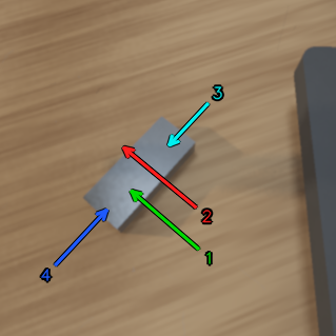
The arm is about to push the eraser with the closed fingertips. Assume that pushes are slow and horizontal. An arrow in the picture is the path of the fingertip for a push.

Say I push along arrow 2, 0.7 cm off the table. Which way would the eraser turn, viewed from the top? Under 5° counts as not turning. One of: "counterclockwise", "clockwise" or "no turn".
counterclockwise
